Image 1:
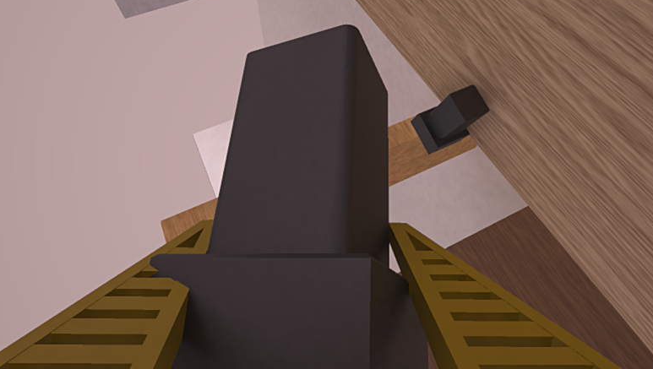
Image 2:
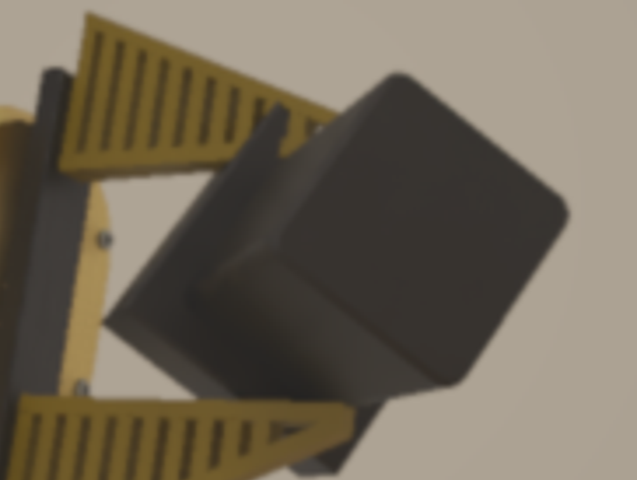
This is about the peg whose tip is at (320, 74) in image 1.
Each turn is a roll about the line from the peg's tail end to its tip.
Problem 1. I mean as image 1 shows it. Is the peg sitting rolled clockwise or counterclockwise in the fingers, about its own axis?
Counterclockwise

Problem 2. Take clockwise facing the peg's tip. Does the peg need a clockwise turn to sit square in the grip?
No

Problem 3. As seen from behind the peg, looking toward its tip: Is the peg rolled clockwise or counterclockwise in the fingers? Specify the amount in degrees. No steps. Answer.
Counterclockwise, 28 degrees
